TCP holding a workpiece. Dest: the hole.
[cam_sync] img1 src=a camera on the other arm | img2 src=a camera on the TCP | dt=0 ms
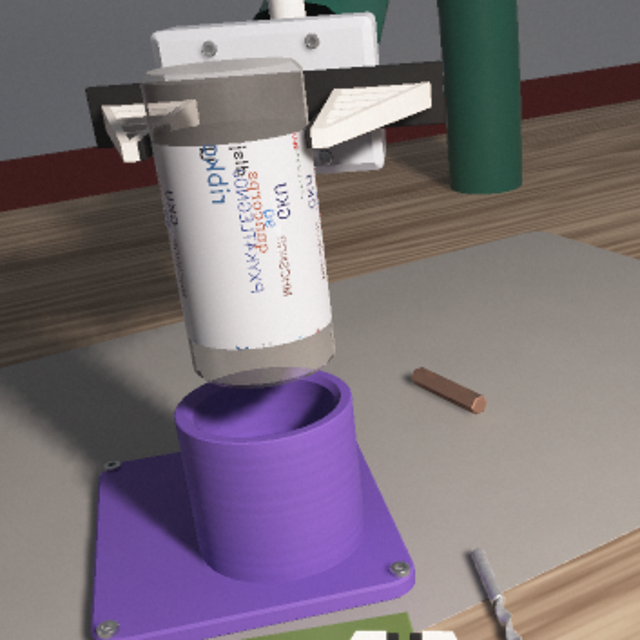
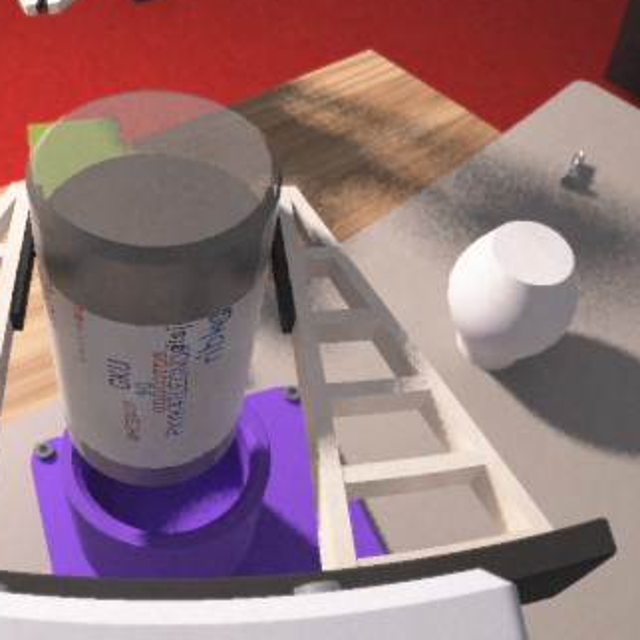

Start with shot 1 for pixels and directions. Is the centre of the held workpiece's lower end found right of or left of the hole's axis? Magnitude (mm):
2 mm right
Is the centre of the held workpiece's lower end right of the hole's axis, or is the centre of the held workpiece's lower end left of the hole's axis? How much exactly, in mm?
2 mm right
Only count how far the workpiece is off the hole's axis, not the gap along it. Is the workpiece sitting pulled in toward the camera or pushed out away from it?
Pulled in toward the camera, 5 mm.
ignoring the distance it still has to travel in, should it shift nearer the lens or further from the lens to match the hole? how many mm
further from the lens, 5 mm
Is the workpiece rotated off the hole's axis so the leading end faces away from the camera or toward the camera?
Toward
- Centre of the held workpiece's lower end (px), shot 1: x=265, y=362
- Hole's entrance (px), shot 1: x=263, y=401
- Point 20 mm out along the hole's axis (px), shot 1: x=254, y=342
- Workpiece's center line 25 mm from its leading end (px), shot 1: x=253, y=283
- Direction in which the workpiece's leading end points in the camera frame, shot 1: [0.07, 0.90, 0.44]
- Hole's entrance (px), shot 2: x=165, y=454
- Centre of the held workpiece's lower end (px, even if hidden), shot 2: x=151, y=412
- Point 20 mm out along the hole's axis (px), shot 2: x=165, y=417
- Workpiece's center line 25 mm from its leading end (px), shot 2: x=152, y=359
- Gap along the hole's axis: 15 mm
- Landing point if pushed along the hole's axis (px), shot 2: x=152, y=440
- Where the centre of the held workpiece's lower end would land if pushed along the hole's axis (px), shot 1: x=272, y=407
